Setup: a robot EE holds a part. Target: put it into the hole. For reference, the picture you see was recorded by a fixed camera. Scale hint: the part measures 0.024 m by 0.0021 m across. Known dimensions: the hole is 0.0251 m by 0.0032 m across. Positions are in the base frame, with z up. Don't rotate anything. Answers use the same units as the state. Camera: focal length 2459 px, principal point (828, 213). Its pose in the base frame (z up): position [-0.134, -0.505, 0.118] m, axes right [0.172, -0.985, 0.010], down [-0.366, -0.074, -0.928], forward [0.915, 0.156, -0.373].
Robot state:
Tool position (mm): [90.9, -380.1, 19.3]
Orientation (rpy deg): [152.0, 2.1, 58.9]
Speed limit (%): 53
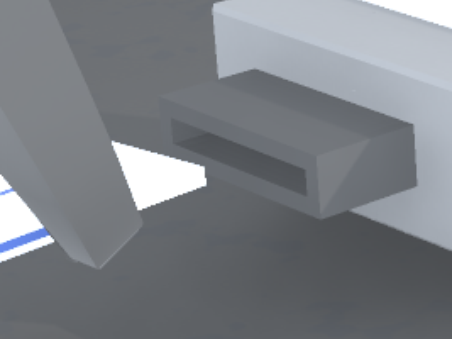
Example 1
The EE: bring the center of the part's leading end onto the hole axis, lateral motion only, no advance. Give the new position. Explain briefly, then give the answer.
Now at [90.9, -380.1, 19.3]
Move by [-1.6, -2.7, -2.5]
x: 90.9 - 1.6 = 89.3
y: -380.1 - 2.7 = -382.8
z: 19.3 - 2.5 = 16.8
So: [89.3, -382.8, 16.8]
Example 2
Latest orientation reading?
[152.0, 2.1, 58.9]
